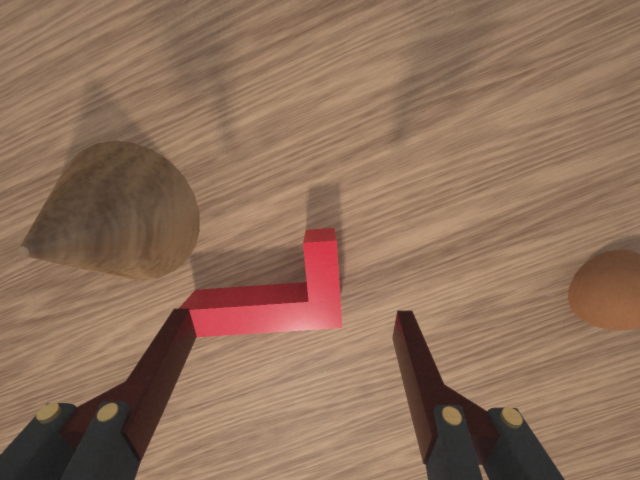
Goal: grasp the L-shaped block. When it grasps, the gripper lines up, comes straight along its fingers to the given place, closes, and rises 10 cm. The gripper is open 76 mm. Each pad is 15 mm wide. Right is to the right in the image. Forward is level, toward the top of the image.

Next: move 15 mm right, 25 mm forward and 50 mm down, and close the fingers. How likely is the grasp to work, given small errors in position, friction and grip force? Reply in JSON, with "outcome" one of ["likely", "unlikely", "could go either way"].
{"outcome": "could go either way"}
